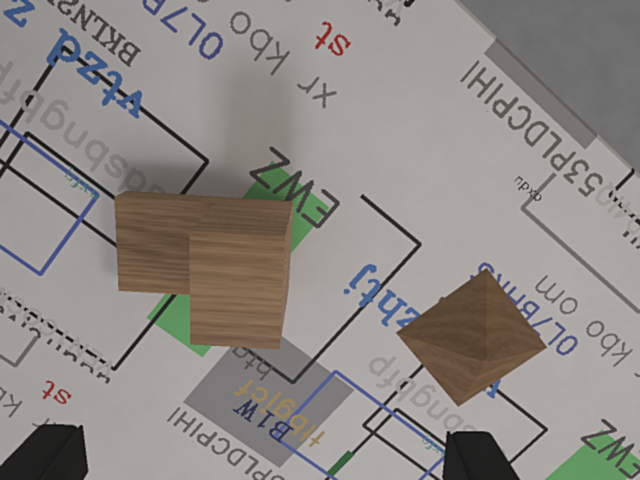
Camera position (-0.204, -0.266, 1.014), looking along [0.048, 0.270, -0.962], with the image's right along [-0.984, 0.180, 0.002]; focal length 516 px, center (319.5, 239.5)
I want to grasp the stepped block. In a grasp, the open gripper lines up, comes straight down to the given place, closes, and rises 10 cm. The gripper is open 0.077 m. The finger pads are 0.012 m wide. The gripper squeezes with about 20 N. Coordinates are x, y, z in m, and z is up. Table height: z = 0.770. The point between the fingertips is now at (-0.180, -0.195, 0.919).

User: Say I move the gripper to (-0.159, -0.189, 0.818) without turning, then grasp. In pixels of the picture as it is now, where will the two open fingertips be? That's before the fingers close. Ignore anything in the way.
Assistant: (150, 305) and (338, 308)

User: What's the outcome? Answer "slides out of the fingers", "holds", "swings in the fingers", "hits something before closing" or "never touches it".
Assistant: holds

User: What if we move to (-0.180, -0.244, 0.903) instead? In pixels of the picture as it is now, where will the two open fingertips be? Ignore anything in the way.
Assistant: (51, 212) and (401, 218)

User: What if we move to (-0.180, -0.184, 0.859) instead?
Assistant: (175, 355) and (405, 359)

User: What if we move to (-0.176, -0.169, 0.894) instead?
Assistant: (143, 468) and (421, 472)

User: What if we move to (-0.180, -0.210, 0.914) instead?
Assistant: (76, 373) and (430, 379)
